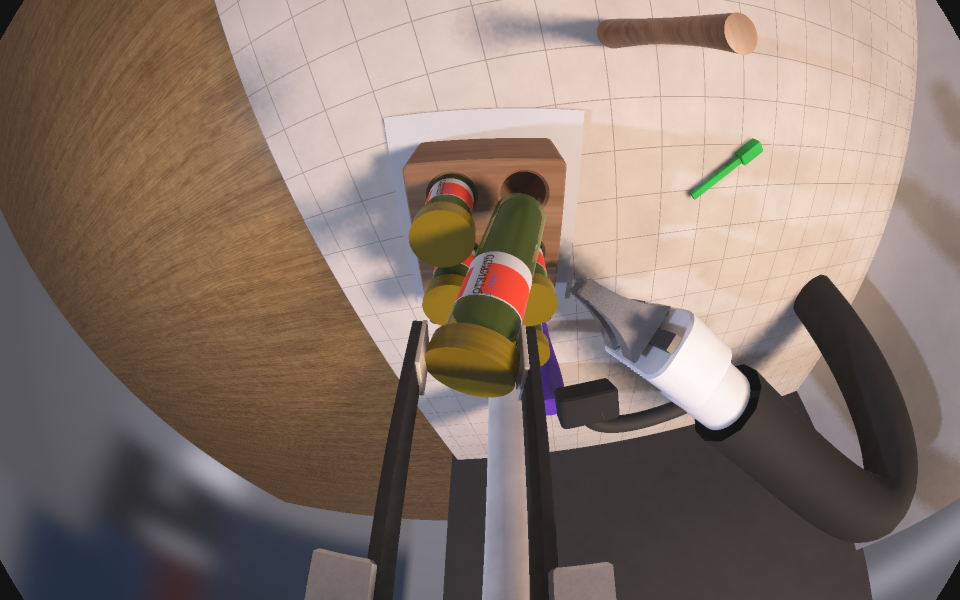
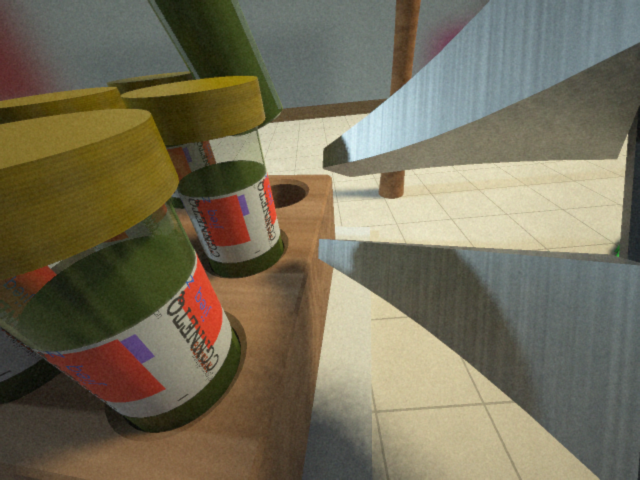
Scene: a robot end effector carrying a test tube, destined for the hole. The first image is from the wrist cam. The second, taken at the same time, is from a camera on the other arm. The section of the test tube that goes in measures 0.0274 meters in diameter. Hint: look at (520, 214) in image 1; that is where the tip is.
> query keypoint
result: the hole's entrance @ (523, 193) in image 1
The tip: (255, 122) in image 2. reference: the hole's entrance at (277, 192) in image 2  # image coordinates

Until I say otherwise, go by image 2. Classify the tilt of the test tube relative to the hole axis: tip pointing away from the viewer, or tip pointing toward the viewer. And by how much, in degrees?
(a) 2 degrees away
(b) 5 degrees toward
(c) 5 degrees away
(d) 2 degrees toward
a
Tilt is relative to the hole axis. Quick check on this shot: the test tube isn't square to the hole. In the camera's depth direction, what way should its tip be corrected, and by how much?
Toward the camera, 2°
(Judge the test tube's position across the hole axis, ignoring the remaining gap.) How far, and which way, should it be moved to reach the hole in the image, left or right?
3.3 mm right
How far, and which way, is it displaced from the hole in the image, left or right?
3.3 mm left
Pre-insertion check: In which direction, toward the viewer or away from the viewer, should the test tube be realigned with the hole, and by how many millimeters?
Toward the viewer, 4.2 mm
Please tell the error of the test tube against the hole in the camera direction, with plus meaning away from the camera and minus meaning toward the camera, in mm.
+4.2 mm
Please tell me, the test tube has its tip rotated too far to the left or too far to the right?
Too far to the right.
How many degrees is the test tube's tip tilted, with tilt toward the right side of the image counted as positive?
16°
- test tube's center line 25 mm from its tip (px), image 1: (511, 243)
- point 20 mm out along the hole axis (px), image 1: (526, 207)
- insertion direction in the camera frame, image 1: [0.02, -0.66, 0.75]
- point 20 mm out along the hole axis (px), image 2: (269, 153)
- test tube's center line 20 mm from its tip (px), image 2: (230, 73)
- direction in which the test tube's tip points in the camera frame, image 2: [0.34, 0.69, 0.64]
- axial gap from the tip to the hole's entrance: 33.4 mm
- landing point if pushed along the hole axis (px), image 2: (270, 190)
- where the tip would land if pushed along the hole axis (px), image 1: (516, 190)
